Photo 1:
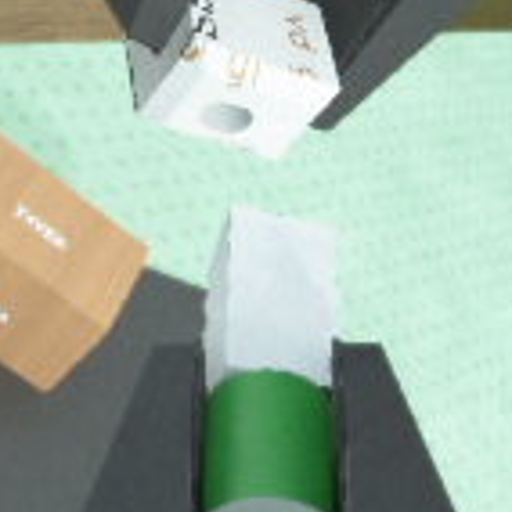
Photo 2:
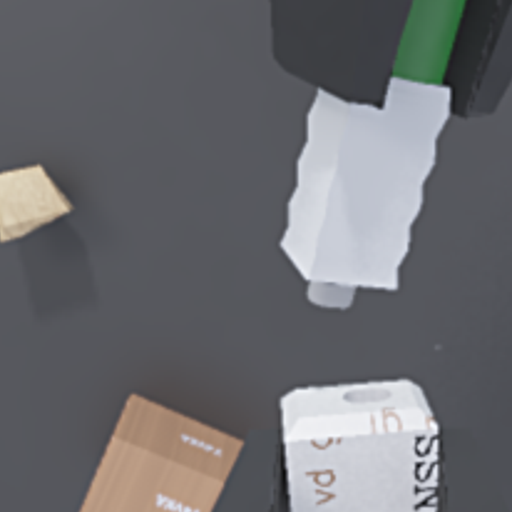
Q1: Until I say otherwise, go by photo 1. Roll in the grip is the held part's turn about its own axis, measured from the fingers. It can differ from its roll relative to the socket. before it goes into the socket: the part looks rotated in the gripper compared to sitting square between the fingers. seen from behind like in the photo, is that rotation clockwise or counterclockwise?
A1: clockwise

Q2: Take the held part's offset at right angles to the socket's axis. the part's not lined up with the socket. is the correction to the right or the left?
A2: to the left

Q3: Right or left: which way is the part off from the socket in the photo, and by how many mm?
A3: Right, 2.6 mm

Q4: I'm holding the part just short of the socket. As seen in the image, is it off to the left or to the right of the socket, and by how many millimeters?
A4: To the right, 2.6 mm

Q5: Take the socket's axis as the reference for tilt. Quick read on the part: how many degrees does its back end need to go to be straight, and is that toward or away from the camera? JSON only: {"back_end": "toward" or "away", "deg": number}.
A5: {"back_end": "away", "deg": 16}

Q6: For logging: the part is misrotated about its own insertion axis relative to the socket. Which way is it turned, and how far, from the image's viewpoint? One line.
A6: counterclockwise 17 degrees

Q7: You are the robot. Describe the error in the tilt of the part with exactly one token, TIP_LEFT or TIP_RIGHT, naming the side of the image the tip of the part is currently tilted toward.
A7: TIP_RIGHT

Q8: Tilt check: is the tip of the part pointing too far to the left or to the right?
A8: right

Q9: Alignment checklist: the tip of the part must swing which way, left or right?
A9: left

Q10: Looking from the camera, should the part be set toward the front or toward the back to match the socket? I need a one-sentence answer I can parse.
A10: It should be set toward the front.
